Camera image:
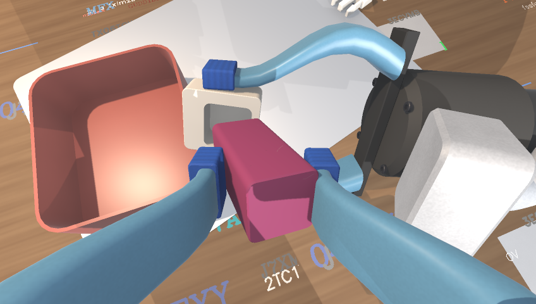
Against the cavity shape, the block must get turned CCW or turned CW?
CW
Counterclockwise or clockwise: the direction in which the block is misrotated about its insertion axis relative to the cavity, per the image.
counterclockwise
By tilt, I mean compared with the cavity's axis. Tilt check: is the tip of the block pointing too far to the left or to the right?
left
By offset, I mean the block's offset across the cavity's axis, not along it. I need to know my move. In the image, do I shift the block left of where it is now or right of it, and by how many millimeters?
Left of it, 7.1 mm
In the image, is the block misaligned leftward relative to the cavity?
No
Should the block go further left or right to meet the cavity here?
left
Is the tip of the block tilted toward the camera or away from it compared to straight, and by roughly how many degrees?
Away from the camera, 12°
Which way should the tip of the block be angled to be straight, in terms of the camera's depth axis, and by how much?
Toward the camera, 12°
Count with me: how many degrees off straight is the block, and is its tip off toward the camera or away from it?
12 degrees, away from the camera.
